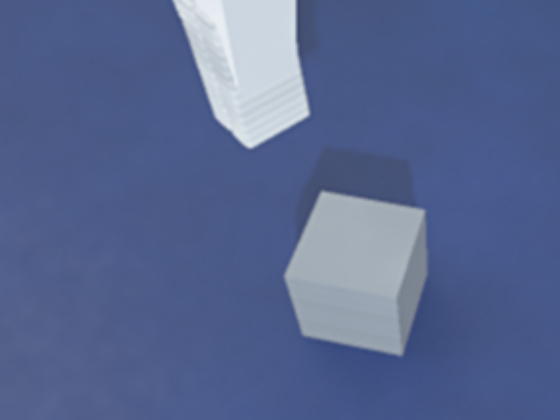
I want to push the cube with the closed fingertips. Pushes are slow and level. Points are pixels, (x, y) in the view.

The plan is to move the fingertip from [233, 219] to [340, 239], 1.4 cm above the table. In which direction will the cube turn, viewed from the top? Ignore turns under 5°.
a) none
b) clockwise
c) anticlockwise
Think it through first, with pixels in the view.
In the view, it goes mostly right.
The center of mass is at [362, 274].
The push's line passes above the center of mass.
Pushing right, above the center of mass, turns it clockwise.
Answer: b
